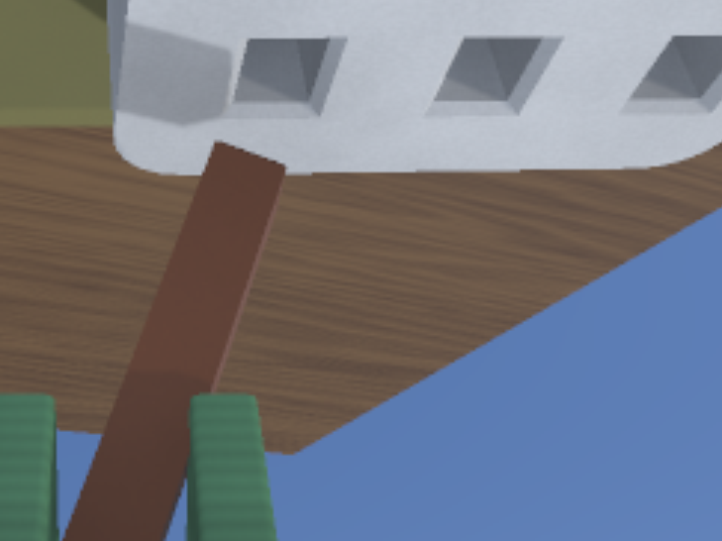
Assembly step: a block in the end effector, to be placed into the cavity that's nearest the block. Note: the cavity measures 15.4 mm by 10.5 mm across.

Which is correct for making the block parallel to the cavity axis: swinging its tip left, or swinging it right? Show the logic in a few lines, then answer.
Tip at (248, 173)
30 mm back along its center line: (164, 405)
If it were straight, that would be at (282, 416)
The difference has a component of 116.9 px left
At about 8.87 px/mm, that's 116.9 / 8.87 = 13.2 mm
Its rear end leans asin(13.2 / 30) = 26° that way, so its tip points right
Answer: left
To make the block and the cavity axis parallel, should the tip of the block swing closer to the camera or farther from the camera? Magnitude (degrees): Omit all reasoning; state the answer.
farther, 3 deg
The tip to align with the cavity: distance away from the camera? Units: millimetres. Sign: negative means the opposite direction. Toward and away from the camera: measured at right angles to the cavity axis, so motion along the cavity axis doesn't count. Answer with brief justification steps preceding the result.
Tip at (248, 173), cavity at (281, 80)
Gap along the axis ≈ 9.0 mm
Pushed straight in, it lands at (239, 112)
Its miss has a component of 26.6 px farther from the camera
Scale that way ≈ 4.11 px/mm
Offset = 26.6 / 4.11 = 6.5 mm
Answer: -6.5
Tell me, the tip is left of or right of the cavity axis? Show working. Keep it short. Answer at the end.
Tip at (248, 173), cavity at (281, 80)
Gap along the axis ≈ 9.0 mm
Pushed straight in, it lands at (239, 112)
Its miss has a component of 46.7 px left
Scale that way ≈ 7.63 px/mm
Offset = 46.7 / 7.63 = 6.1 mm
Answer: left
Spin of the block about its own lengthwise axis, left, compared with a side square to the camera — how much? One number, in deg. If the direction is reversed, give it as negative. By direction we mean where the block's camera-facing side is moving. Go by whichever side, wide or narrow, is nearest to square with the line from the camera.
4
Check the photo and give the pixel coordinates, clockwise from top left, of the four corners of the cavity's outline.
(250, 45), (333, 45), (310, 112), (233, 112)
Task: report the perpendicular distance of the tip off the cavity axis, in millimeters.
8.9 mm
